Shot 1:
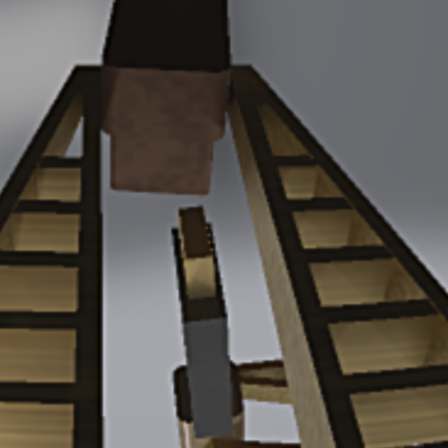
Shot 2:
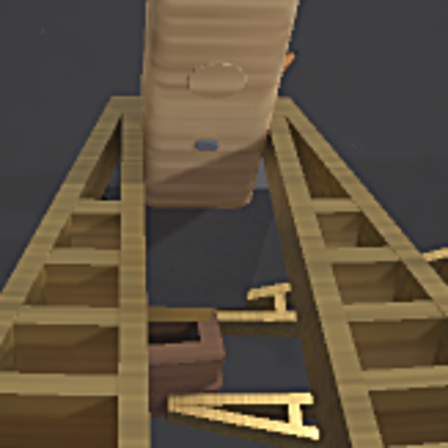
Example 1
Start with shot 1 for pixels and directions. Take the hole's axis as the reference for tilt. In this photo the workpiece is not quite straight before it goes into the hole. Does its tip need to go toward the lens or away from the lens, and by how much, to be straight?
Away from the lens, 5°
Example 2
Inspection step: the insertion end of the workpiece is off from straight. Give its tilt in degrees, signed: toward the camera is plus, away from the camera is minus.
5°
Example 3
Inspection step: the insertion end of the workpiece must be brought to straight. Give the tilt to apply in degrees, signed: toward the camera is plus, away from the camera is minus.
-5°
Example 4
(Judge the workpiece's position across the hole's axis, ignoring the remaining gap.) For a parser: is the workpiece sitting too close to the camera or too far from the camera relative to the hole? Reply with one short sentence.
It is too far from the camera.
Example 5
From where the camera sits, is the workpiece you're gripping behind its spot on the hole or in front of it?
Behind
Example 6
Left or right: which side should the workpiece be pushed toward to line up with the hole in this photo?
left
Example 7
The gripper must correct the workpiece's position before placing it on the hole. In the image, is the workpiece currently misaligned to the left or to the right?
To the right
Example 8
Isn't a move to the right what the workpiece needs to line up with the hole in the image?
No
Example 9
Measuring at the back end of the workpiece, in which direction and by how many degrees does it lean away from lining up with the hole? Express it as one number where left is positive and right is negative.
-7°
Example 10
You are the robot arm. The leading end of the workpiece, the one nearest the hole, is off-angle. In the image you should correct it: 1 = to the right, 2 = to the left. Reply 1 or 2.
1
